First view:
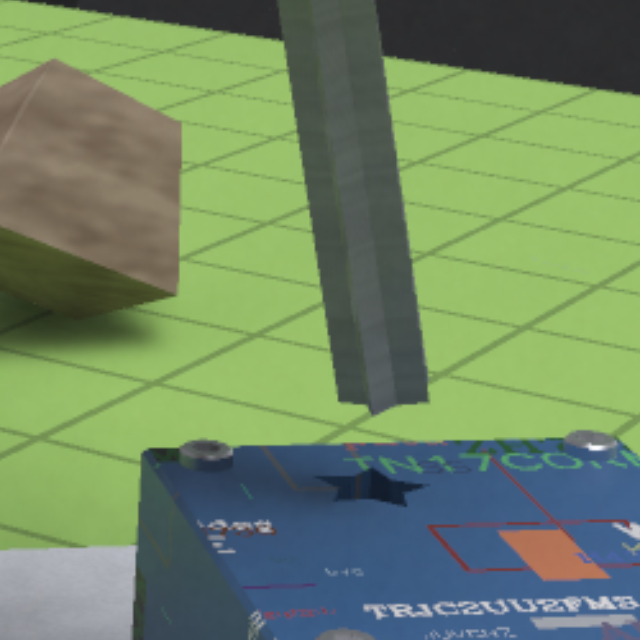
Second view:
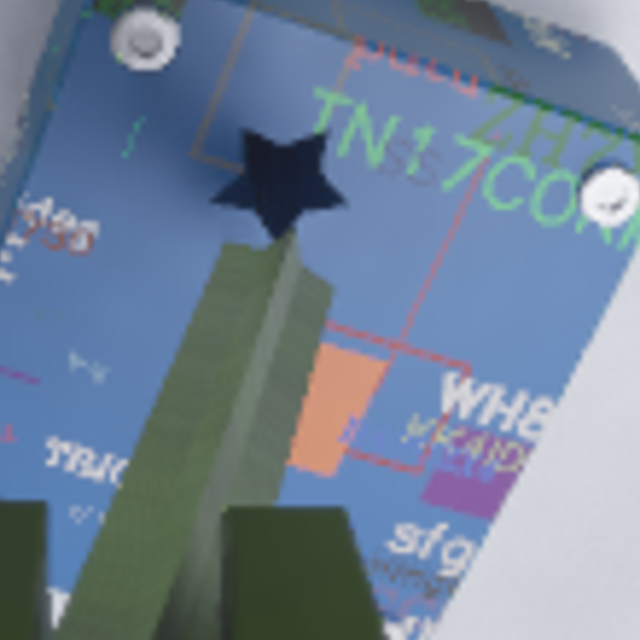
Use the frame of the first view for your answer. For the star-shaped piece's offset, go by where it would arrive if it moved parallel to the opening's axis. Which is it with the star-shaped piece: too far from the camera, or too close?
Too close to the camera, 4 mm.
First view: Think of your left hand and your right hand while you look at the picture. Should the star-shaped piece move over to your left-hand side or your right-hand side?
It should move over to the left-hand side.
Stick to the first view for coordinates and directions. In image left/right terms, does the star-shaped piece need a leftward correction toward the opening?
Yes
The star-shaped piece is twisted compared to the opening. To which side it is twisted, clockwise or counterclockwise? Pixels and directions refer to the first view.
Counterclockwise
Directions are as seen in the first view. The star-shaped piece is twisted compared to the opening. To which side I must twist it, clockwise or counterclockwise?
Clockwise
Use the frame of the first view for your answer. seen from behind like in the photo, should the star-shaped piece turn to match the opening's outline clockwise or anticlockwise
clockwise
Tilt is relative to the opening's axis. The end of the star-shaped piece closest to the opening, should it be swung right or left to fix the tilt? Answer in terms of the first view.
It should be swung left.
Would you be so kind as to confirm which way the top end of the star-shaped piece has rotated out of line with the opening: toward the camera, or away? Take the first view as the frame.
Toward
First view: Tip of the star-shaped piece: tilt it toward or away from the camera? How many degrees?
Toward, 5°
